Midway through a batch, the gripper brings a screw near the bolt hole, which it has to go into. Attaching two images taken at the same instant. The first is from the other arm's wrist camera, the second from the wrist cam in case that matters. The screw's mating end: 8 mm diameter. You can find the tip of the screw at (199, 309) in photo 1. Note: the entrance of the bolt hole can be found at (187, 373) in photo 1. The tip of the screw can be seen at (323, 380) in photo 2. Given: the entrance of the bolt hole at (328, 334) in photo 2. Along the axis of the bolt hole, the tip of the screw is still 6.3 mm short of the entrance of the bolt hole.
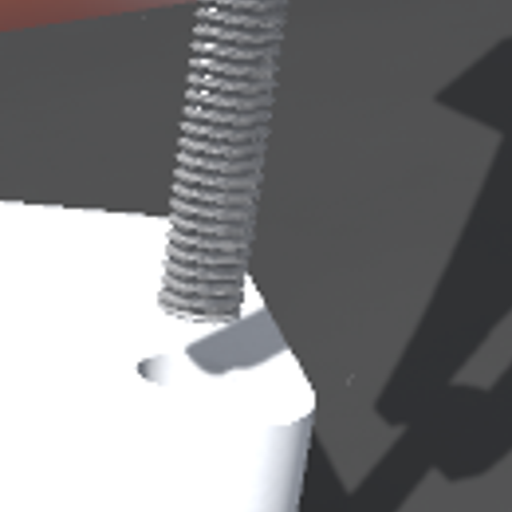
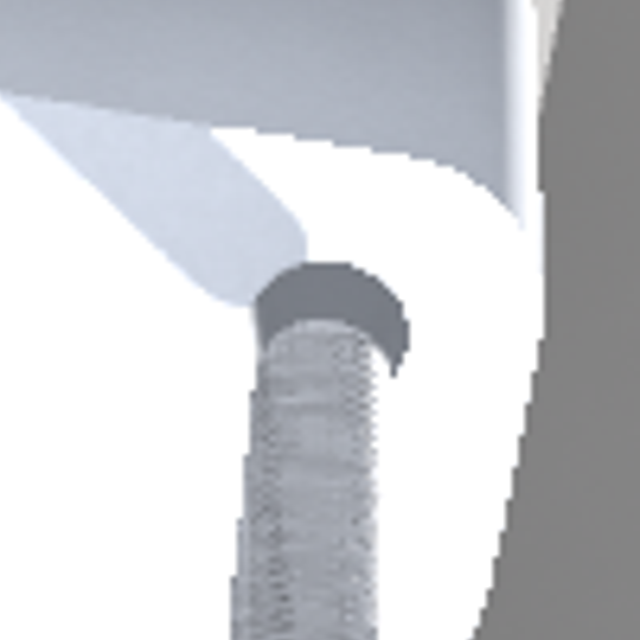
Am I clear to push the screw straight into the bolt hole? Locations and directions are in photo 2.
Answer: Yes. It's lined up and straight, so guide it straight in.
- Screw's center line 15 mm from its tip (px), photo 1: (222, 151)
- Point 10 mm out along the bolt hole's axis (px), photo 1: (202, 271)
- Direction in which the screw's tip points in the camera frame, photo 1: [-0.19, 0.93, 0.32]
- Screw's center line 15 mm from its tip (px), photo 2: (314, 511)
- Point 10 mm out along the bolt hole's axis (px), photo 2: (323, 415)
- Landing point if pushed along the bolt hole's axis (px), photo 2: (326, 329)
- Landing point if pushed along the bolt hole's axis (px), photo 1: (190, 372)
